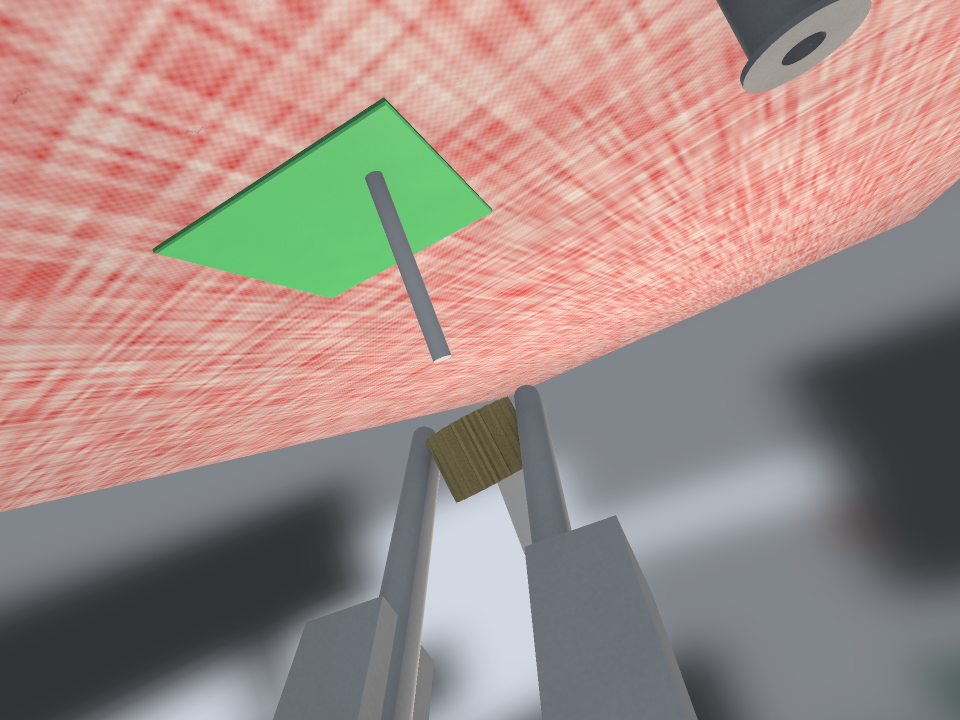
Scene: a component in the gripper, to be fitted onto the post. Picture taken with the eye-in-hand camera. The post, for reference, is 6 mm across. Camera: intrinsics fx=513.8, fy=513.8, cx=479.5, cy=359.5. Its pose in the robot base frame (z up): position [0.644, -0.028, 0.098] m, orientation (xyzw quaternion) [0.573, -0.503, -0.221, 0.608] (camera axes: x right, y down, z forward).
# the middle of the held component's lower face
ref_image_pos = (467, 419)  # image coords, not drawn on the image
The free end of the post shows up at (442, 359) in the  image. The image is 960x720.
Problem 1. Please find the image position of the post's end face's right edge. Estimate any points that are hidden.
(451, 355)
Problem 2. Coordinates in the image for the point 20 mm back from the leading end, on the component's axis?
(498, 479)
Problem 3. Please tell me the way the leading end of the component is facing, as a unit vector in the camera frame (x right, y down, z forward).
[-0.47, -0.87, 0.17]
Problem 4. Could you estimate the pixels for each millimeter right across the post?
3.3
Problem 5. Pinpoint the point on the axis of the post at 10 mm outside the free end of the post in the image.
(454, 389)
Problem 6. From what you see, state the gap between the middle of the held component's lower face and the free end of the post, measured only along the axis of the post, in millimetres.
19.9 mm
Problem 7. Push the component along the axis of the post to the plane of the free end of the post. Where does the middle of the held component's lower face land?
(444, 358)
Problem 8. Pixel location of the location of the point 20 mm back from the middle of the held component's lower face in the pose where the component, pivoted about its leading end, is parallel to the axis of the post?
(491, 482)
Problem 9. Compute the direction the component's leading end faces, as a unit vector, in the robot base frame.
[-0.07, 0.10, -0.99]
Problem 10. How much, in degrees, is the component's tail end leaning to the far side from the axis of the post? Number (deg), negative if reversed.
-1
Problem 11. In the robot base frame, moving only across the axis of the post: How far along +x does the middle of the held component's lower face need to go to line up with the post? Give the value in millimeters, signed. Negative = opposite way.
+0.4
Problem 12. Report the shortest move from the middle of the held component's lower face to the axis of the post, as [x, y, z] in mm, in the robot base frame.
[0.4, 0.8, 0.0]
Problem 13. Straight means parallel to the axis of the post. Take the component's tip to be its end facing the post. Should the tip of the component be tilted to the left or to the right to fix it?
The tip should be tilted to the right.
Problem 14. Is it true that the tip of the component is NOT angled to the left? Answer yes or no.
no
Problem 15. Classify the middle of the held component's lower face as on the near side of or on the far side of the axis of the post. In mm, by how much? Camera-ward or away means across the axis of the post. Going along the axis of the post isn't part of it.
far side, 0.7 mm
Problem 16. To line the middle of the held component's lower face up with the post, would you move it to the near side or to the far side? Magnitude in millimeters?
near side, 0.7 mm
